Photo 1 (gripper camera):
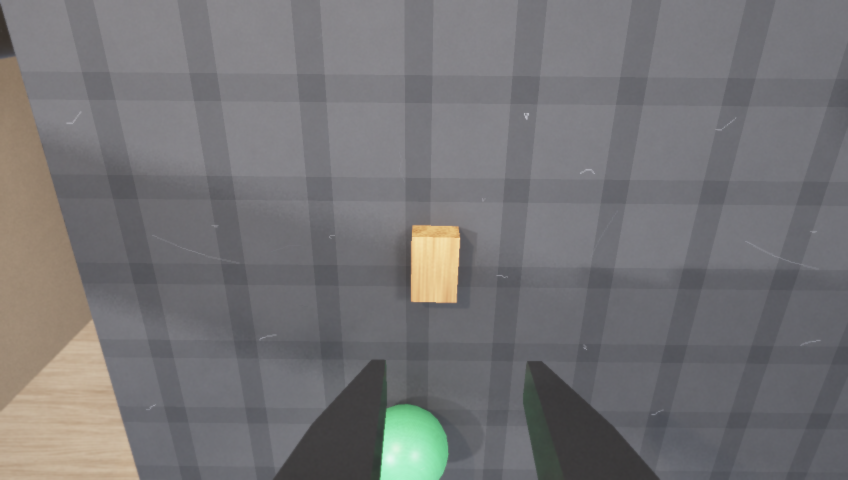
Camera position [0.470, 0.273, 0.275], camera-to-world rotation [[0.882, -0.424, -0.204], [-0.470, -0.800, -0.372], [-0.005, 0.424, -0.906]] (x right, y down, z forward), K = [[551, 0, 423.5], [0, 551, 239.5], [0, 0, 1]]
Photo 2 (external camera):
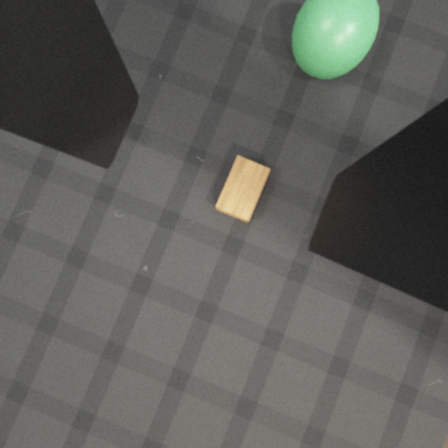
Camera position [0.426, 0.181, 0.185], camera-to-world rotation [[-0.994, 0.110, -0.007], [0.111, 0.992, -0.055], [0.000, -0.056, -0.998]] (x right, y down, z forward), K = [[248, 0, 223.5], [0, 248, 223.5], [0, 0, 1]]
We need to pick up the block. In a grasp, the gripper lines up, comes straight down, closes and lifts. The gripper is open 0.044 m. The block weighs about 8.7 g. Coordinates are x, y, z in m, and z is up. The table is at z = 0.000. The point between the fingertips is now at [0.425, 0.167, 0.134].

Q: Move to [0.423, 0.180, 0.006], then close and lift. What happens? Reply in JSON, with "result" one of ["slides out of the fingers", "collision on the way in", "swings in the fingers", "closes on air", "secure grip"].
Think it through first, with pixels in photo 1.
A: Open fingertips: [388, 202] and [472, 203]
Their height above the table: 0.006 m
Way in: clear.
Between the pads: nothing. They close 0.007 m to the side of it.
Answer: {"result": "closes on air"}

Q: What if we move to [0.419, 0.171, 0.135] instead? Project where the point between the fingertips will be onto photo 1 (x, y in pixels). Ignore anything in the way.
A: [434, 379]

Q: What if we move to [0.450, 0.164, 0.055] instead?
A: [501, 246]

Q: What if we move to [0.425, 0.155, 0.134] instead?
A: [473, 407]

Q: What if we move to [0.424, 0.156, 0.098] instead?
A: [463, 339]
